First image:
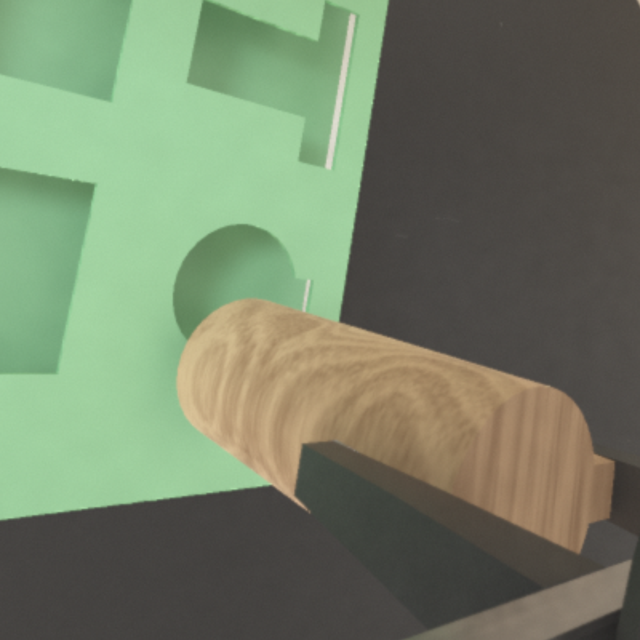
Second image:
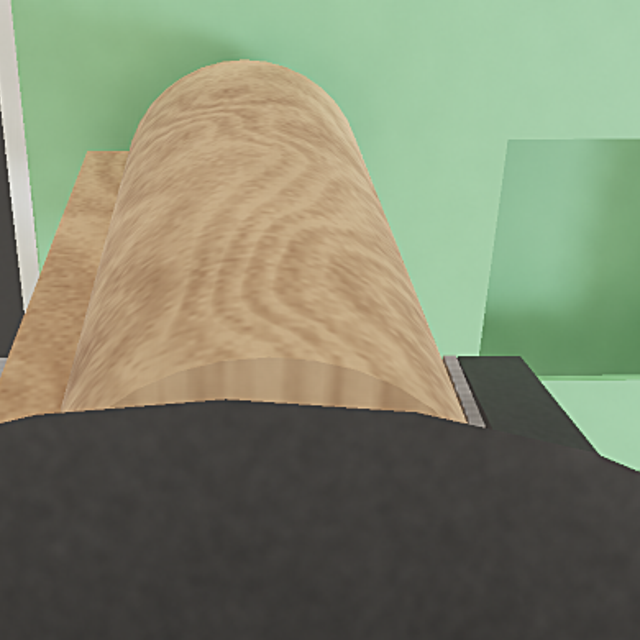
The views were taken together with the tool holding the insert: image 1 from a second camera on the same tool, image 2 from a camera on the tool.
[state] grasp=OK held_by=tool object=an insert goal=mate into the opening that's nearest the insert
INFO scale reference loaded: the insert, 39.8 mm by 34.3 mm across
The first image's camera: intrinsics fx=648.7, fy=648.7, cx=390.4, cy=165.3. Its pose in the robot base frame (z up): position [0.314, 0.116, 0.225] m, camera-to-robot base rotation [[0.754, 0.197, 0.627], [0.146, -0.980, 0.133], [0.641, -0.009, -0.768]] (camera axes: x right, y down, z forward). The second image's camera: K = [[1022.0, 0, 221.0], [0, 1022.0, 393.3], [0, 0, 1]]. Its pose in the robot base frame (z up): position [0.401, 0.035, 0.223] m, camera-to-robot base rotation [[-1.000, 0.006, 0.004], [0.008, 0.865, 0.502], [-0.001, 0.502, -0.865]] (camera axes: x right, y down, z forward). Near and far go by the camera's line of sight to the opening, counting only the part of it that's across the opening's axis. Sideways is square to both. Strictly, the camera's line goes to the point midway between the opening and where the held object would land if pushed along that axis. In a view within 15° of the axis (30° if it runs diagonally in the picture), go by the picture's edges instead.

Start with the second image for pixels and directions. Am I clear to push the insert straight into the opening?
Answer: Not yet. Move the insert 17.9 mm farther from the camera. Then slide it straight in.
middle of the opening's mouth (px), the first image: (238,290)
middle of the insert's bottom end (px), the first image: (244,368)
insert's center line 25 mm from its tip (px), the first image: (297,394)
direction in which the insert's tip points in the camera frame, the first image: [-0.64, 0.01, 0.77]
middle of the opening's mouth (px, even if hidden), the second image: (247,269)
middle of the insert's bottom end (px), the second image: (243,179)
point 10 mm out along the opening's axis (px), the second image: (249,295)
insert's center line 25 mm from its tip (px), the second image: (247,243)
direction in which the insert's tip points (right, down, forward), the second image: [0.00, -0.50, 0.86]
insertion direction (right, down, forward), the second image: [0.00, -0.50, 0.86]
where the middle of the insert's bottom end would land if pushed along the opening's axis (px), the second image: (242,162)
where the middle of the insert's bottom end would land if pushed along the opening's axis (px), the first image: (229,360)
